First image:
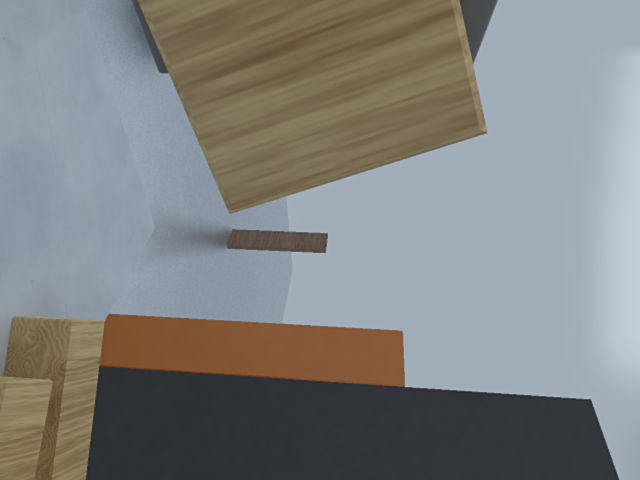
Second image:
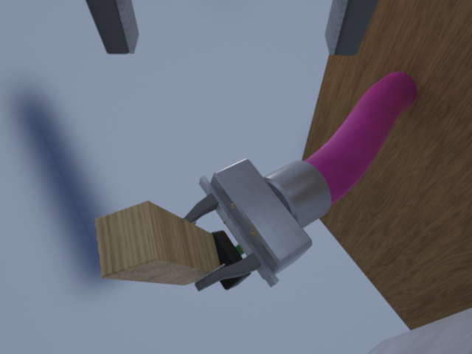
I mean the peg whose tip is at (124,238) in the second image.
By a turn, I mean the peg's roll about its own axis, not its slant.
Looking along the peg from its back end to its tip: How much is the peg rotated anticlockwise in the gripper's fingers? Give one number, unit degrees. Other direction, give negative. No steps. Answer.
19
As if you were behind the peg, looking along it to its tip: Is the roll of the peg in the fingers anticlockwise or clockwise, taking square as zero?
Anticlockwise
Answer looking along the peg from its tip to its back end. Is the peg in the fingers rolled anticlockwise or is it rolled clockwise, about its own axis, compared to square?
Clockwise
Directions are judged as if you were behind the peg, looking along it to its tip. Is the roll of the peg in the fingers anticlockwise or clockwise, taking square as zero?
Anticlockwise
